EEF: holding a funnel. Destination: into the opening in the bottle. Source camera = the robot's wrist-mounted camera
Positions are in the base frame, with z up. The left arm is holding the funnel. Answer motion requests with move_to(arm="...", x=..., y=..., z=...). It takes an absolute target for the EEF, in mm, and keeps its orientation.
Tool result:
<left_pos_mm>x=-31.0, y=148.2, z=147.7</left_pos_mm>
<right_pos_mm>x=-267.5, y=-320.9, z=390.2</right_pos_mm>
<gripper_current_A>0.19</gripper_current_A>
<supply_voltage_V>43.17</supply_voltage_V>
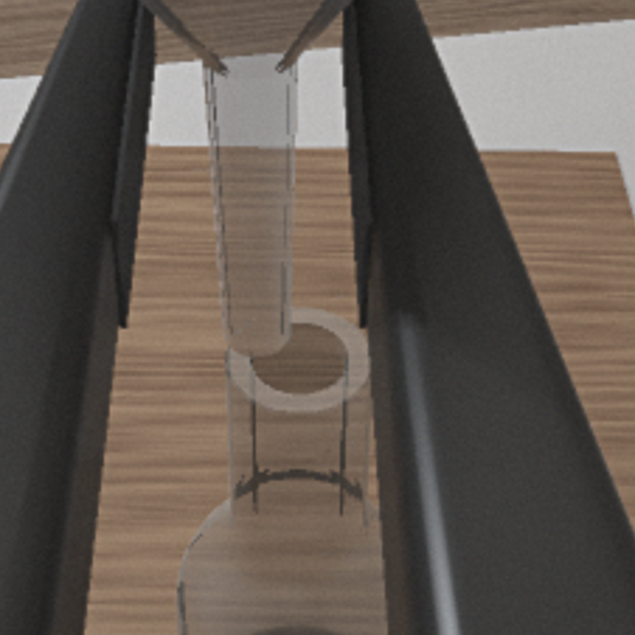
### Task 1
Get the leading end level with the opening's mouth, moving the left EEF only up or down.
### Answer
move_to(arm="left", x=-31.0, y=148.2, z=134.6)

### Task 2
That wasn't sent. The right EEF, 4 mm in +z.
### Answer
move_to(arm="right", x=-267.5, y=-320.9, z=394.2)
